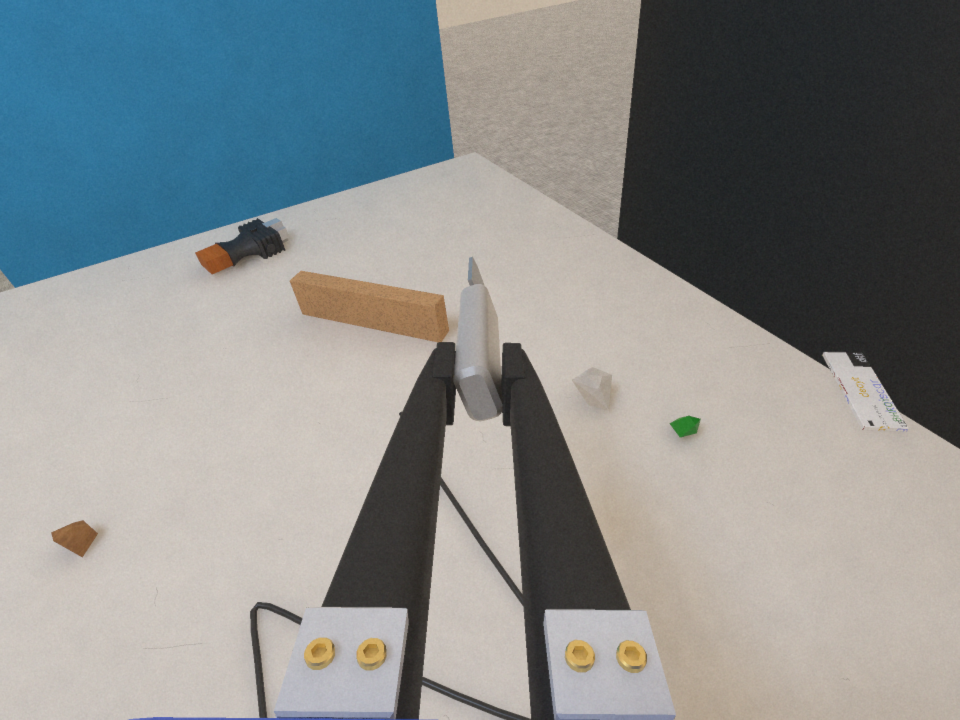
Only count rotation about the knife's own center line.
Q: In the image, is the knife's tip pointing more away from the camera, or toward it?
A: away

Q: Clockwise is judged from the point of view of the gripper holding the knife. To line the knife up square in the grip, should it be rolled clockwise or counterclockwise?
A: clockwise

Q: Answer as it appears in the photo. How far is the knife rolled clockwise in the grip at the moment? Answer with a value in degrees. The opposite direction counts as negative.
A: -20

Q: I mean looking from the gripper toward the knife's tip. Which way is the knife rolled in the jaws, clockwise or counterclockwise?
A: counterclockwise
